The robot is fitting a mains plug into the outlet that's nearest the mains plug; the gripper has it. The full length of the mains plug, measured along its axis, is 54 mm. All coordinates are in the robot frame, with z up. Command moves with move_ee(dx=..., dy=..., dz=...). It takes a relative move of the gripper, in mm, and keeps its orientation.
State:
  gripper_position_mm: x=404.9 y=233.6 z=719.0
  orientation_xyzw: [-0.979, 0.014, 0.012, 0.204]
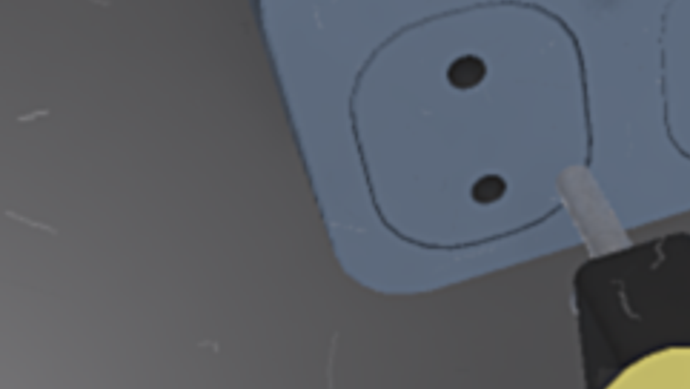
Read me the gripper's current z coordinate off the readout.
719.0 mm
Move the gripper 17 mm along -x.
move_ee(dx=-17.0, dy=0.0, dz=0.0)
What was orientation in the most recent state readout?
[-0.979, 0.014, 0.012, 0.204]
